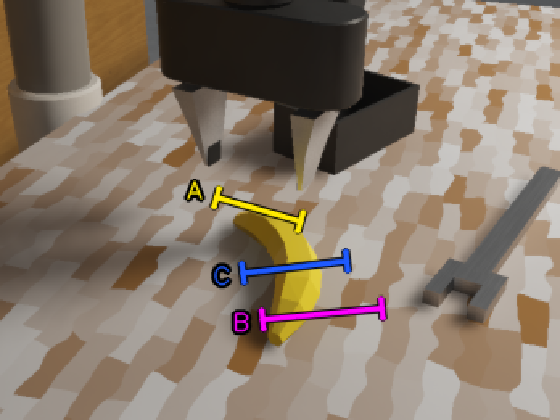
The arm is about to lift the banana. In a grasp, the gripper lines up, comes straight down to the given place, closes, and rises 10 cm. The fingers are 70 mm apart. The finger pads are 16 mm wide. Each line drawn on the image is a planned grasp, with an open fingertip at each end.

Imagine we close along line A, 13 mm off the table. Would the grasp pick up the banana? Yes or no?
No
